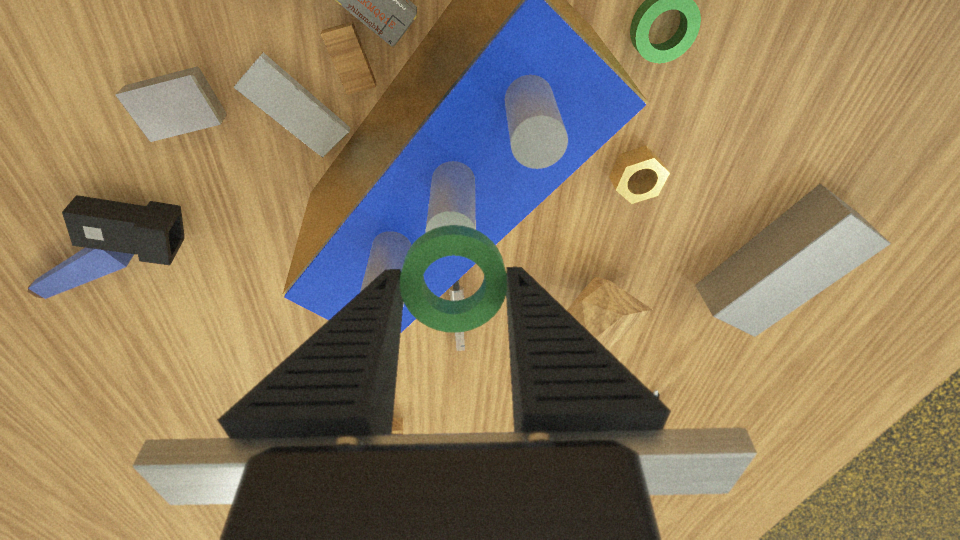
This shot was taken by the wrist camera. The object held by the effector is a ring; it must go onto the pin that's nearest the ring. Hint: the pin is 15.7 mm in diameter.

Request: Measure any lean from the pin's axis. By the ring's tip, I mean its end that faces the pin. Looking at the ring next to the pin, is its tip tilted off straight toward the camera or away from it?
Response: Its tip is tilted off away from the camera.
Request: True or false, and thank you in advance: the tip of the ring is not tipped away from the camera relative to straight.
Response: False
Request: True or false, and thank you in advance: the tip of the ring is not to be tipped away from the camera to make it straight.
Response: True
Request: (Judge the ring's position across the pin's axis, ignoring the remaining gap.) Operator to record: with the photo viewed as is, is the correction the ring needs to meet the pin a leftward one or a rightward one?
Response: Leftward
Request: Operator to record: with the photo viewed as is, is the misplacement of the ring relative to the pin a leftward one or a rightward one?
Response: Rightward
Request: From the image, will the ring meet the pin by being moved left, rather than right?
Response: Yes
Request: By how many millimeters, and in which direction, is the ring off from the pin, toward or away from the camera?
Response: 1 mm away from the camera
